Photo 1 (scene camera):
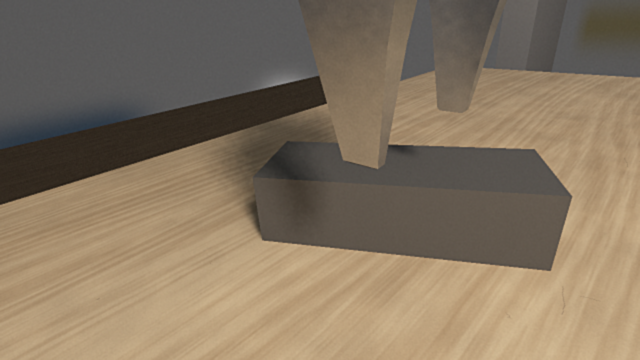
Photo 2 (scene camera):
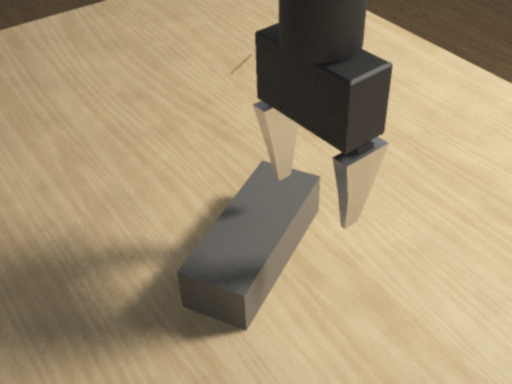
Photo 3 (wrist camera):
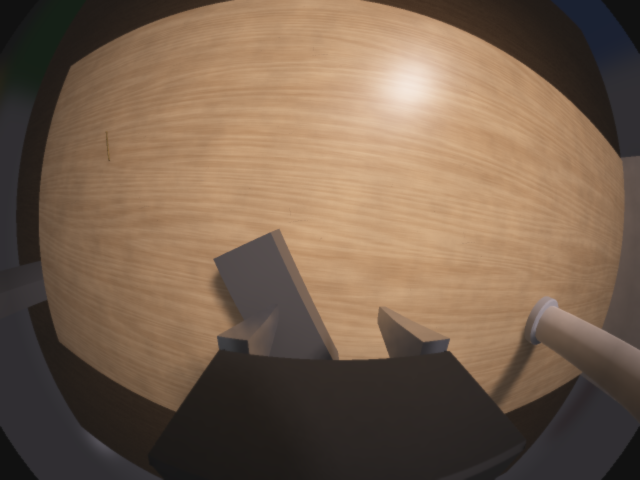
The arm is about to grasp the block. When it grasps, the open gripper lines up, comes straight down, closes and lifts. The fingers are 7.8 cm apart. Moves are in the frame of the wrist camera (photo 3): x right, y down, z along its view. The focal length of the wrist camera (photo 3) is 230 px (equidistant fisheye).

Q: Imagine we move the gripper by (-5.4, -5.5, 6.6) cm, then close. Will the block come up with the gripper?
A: No

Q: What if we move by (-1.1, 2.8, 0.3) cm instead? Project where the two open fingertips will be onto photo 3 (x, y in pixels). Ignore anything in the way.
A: (267, 341) and (362, 344)

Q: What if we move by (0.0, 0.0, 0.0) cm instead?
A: (278, 311) and (377, 314)

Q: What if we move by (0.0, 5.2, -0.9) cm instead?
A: (280, 373) and (376, 374)

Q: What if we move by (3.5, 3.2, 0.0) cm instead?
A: (323, 348) and (414, 345)
